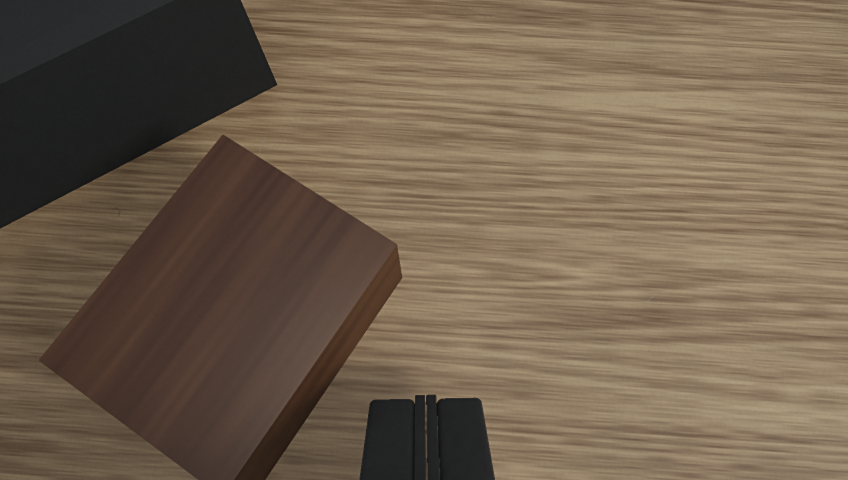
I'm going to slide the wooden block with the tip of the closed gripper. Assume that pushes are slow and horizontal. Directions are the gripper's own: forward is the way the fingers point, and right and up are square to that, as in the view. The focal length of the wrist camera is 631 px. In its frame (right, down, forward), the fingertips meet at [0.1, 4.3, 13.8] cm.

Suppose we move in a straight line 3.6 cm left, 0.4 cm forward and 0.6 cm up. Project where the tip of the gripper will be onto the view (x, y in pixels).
[262, 407]

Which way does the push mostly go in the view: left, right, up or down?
left

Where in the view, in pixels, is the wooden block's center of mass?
[243, 313]

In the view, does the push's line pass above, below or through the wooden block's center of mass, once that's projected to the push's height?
Below it

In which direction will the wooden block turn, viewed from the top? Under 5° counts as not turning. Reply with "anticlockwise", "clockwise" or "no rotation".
clockwise
